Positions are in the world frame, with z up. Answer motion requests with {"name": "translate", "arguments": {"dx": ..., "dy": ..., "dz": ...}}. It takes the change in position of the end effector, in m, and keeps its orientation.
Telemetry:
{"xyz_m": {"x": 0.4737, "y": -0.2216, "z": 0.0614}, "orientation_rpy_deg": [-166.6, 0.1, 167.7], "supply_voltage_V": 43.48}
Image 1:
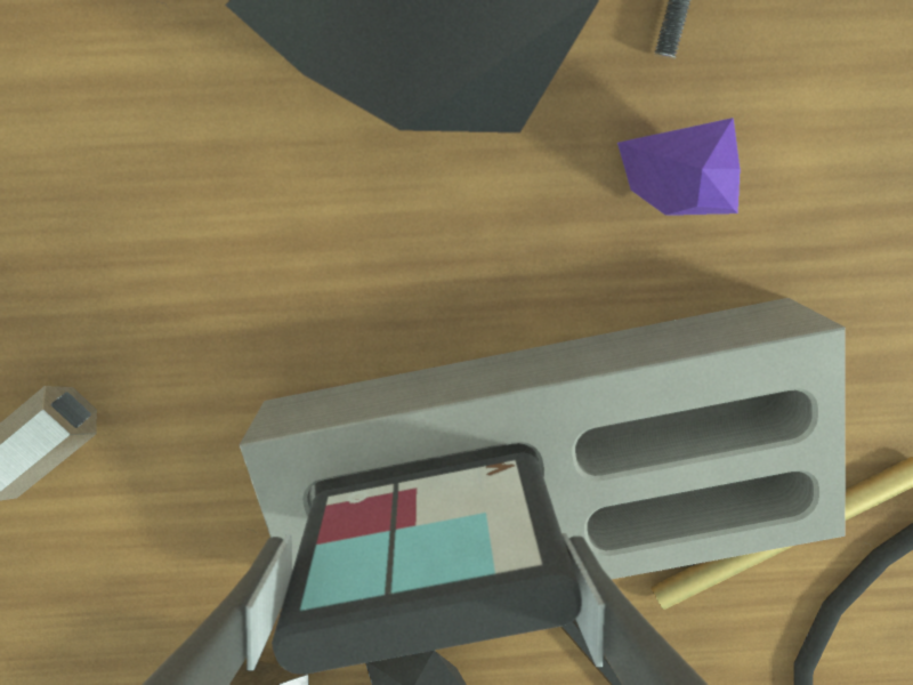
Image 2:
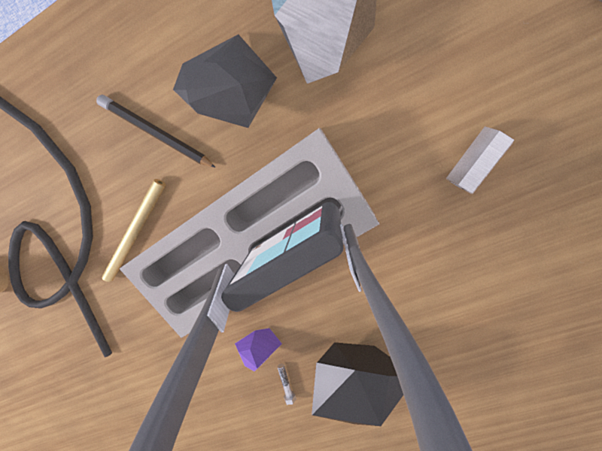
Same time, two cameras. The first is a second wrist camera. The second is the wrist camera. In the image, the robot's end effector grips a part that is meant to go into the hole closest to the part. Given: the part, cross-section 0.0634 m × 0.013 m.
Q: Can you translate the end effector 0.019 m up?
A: {"name": "translate", "arguments": {"dx": 0.0000, "dy": 0.0000, "dz": 0.0190}}
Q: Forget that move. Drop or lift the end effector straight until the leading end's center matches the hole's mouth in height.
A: {"name": "translate", "arguments": {"dx": 0.0000, "dy": 0.0000, "dz": -0.0019}}
